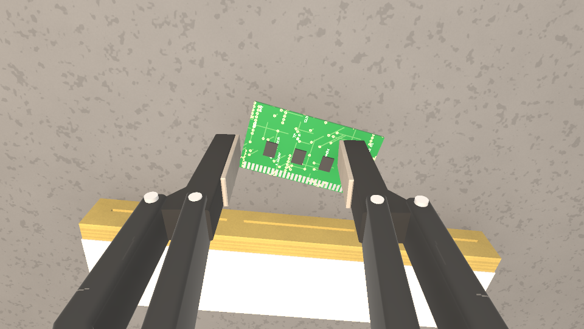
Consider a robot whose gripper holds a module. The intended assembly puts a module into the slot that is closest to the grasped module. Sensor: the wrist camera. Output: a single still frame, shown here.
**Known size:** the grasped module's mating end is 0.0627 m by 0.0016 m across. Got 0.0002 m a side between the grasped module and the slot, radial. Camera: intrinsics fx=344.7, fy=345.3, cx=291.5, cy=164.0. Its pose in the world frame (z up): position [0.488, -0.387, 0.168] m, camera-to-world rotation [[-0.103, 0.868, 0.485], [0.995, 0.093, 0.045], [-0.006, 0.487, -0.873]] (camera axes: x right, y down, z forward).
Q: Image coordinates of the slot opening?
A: (299, 225)

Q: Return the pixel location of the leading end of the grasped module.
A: (299, 181)

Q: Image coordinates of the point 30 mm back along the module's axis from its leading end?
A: (318, 127)

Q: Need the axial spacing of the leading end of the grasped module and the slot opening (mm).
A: 32.2 mm

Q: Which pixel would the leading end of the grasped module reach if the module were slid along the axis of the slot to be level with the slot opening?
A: (293, 231)

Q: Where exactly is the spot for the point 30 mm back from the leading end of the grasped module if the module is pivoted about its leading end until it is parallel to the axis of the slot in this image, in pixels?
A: (307, 126)

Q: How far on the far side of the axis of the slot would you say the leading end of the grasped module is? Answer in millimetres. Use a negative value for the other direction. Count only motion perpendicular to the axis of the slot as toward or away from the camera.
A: -5.4

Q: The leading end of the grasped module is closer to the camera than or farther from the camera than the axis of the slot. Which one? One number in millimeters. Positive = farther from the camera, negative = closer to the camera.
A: -5.4

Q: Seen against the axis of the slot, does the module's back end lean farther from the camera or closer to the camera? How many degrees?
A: farther, 3 degrees

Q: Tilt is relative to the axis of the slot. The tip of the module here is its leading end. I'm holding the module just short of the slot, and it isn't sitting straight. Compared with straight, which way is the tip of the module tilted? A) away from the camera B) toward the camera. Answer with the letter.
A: B

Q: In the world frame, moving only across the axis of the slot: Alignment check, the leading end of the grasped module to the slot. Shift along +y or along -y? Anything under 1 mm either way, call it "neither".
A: +y

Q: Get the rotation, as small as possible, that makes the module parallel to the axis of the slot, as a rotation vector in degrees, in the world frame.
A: [0, 2, 10]

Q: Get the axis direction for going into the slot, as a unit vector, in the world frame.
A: [1.00, 0.00, 0.00]

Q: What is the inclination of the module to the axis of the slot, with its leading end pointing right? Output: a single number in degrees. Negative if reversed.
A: -10

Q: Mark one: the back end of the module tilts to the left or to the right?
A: right
